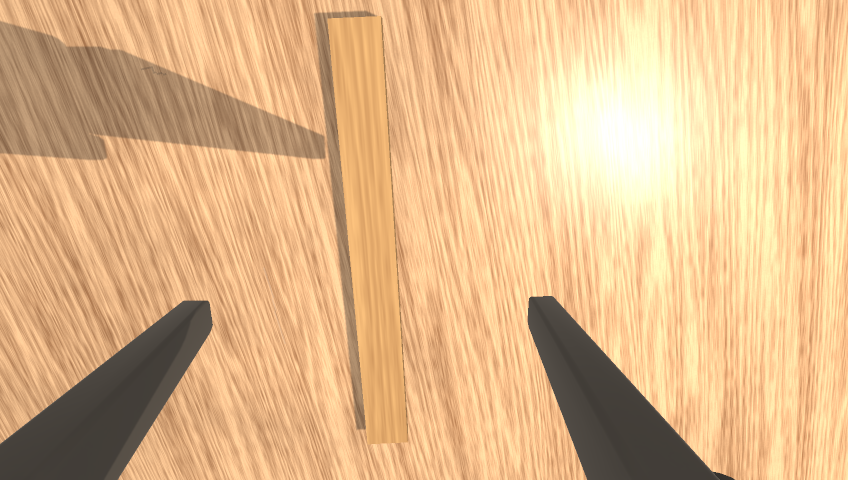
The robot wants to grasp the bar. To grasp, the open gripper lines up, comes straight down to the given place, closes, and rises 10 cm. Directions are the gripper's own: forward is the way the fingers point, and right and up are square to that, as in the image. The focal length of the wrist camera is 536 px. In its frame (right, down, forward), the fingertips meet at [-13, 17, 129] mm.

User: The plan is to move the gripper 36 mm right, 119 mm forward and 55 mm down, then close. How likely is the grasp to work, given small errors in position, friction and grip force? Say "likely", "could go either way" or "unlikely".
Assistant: unlikely
